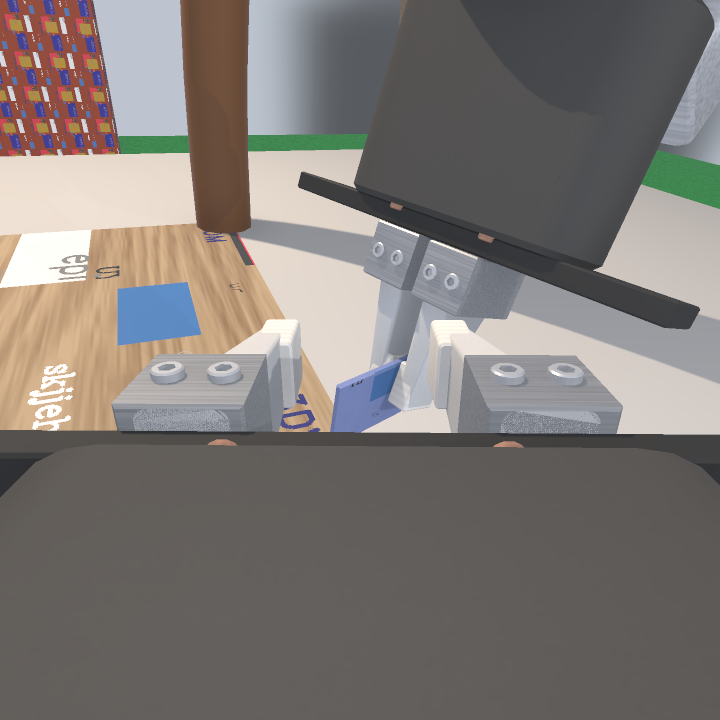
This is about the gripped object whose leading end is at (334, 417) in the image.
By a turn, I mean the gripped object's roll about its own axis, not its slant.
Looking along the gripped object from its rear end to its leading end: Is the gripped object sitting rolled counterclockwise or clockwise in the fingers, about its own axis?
counterclockwise
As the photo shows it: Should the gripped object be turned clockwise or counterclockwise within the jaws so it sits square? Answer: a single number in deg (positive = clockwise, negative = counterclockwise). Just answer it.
-4.9
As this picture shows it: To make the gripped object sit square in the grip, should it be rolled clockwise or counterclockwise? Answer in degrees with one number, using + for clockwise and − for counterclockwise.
-4.9
